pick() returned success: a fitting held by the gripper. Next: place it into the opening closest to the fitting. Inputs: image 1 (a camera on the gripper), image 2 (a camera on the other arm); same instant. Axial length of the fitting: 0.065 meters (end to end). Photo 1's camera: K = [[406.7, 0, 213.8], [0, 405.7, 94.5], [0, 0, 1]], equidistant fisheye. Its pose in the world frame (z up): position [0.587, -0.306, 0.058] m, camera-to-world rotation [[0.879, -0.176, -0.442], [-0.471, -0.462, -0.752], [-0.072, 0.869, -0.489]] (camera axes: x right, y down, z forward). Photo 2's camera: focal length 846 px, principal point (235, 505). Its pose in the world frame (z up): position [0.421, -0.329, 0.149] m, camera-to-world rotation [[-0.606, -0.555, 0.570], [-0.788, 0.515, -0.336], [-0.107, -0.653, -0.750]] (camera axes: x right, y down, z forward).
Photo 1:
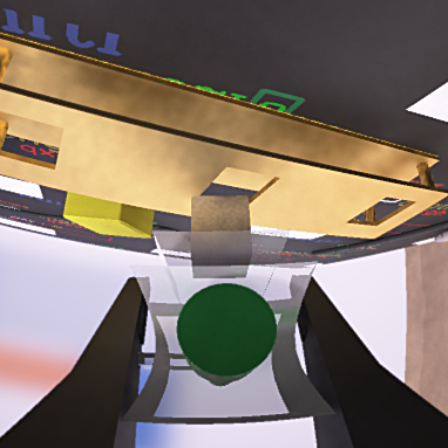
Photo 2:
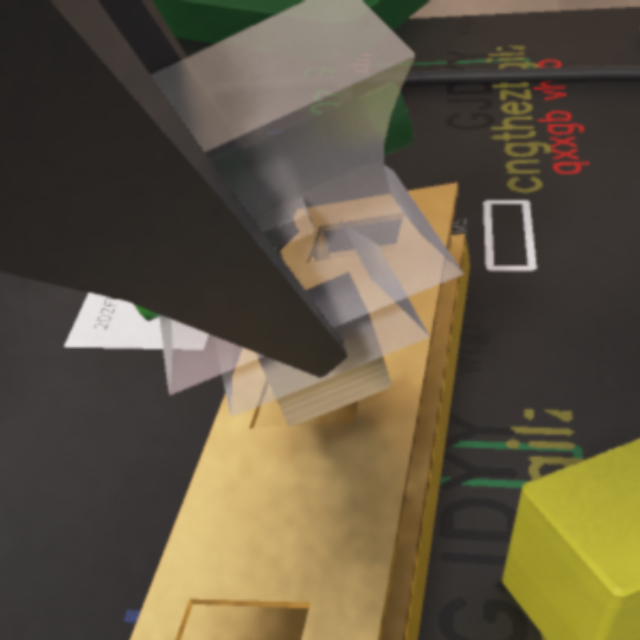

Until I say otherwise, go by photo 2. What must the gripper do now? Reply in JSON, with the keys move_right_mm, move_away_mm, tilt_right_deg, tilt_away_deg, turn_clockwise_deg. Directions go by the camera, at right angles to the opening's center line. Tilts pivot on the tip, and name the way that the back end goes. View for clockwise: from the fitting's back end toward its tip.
{"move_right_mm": -5.7, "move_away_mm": 5.3, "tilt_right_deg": 3, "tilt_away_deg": 0, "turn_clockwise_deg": 23}
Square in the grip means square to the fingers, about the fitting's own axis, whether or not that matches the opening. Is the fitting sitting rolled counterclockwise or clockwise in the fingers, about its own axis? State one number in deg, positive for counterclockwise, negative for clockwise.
+1
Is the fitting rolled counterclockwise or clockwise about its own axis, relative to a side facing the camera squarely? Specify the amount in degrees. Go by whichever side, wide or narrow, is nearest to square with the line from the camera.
0°
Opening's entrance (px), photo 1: (236, 189)
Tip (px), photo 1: (219, 212)
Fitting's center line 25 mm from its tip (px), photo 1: (221, 286)
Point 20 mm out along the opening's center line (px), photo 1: (239, 249)
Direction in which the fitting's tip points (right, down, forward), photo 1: [-0.02, -0.72, 0.69]
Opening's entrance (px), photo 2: (308, 397)
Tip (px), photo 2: (332, 385)
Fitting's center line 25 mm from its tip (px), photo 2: (294, 289)
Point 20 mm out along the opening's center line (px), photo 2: (284, 324)
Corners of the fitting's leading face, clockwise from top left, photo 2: (278, 382), (370, 345), (390, 387), (291, 426)
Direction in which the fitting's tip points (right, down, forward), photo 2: [0.36, 0.65, 0.67]
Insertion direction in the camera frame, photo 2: [0.31, 0.66, 0.68]
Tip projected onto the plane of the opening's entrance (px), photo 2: (337, 403)
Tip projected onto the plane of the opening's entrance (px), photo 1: (218, 197)
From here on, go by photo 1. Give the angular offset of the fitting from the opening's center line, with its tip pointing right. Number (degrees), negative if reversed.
0
